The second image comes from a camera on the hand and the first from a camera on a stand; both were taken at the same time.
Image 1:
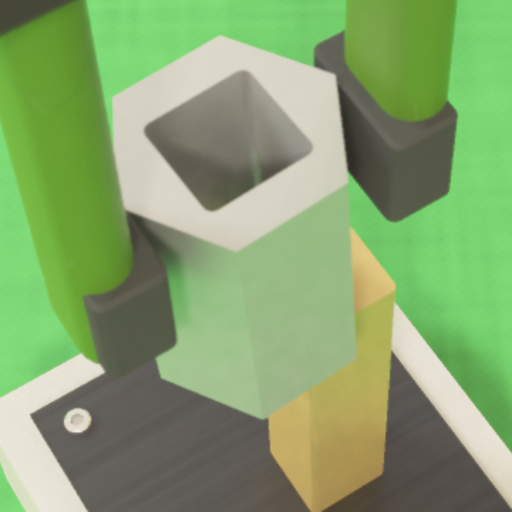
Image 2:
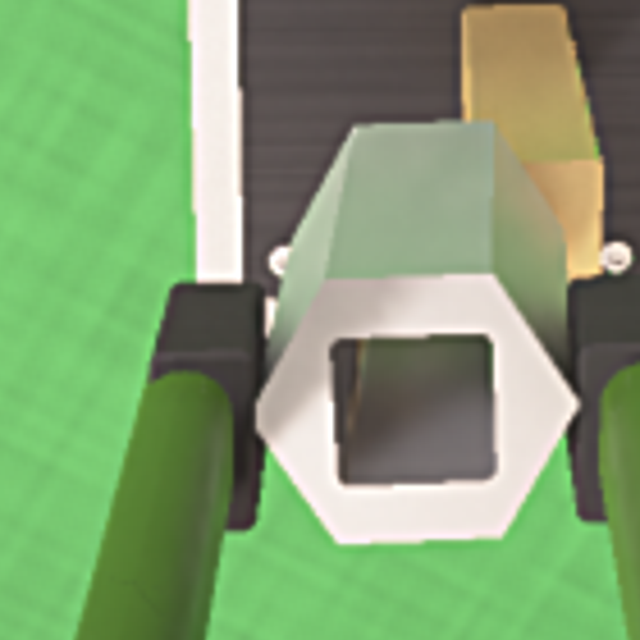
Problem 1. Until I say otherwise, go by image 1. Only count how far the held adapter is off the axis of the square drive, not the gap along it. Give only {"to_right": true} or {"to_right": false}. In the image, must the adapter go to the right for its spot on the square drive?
{"to_right": true}
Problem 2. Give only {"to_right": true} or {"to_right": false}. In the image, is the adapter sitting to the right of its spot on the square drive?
{"to_right": false}
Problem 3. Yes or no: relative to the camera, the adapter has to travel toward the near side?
No
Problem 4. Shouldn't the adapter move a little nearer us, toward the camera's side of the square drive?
No
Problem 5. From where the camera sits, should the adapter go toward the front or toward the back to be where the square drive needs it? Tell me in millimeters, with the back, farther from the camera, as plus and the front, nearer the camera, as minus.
+6.2 mm
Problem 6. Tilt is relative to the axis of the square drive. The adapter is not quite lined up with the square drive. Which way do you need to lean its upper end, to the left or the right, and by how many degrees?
To the right, 2°
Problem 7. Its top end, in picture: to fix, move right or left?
right
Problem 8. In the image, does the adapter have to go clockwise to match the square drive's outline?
Yes.
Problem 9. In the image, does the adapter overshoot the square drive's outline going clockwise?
No.
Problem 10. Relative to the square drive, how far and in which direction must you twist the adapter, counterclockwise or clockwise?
Twist it 2° clockwise.
